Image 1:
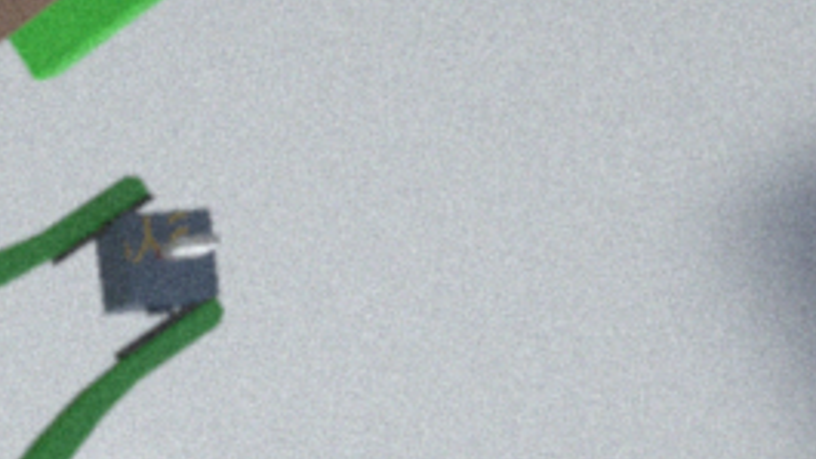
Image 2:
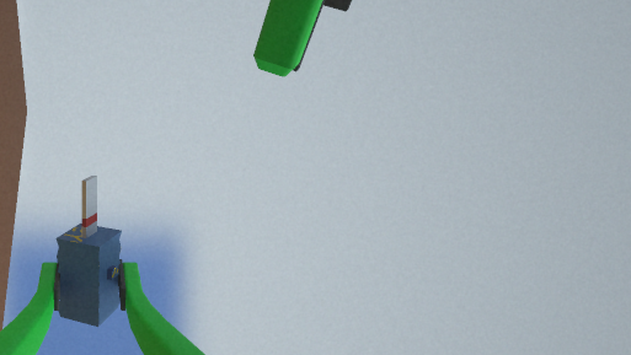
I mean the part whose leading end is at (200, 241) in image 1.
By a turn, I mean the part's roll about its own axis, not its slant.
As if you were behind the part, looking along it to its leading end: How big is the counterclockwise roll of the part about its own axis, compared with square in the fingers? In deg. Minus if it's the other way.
28
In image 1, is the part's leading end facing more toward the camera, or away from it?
Toward
